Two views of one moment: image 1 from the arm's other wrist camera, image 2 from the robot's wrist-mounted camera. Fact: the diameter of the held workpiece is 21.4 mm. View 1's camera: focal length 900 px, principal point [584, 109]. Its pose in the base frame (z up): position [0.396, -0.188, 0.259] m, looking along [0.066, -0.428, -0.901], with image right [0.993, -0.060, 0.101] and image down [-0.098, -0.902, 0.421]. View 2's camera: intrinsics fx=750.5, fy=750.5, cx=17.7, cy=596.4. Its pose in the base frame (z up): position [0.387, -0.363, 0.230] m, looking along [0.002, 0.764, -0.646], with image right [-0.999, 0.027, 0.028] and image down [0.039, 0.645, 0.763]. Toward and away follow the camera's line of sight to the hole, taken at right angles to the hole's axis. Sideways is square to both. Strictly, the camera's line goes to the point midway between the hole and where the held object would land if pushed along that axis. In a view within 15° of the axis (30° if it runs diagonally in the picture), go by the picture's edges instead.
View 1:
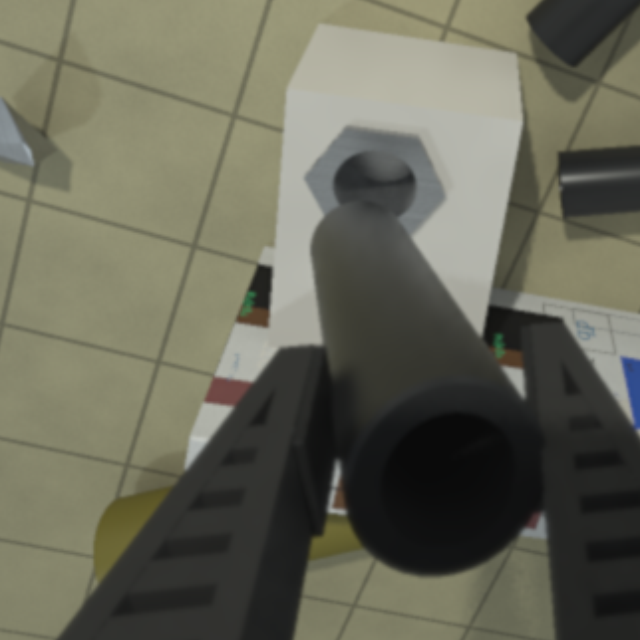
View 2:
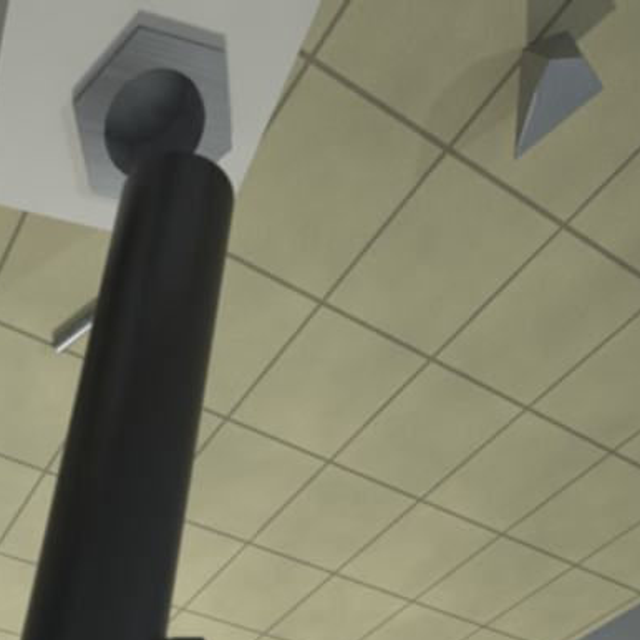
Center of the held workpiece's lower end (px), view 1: [359, 247]
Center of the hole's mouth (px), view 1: [375, 187]
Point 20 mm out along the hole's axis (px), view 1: [366, 228]
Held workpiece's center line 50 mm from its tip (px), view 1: [381, 305]
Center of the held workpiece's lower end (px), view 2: [176, 202]
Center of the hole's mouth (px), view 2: [154, 127]
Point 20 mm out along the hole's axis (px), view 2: [169, 163]
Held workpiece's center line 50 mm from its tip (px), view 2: [134, 424]
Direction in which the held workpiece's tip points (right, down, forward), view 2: [0.21, -0.92, 0.33]
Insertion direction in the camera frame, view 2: [-0.03, -0.76, 0.65]
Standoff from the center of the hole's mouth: 32 mm
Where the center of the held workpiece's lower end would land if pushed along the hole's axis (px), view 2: [152, 140]
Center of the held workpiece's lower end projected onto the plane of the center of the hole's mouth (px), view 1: [374, 178]

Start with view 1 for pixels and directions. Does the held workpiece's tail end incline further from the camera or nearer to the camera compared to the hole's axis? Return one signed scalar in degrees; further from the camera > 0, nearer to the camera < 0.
-24

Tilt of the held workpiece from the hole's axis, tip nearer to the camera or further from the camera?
Further

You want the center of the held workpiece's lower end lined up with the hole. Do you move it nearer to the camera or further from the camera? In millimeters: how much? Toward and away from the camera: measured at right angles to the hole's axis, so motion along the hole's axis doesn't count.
Further, 2 mm

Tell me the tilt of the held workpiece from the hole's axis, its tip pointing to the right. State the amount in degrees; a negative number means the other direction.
-7

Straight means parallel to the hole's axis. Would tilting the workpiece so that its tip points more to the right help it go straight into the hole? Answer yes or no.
yes

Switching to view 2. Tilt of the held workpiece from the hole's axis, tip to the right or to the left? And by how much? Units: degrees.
Right, 22°

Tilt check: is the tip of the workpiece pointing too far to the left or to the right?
right
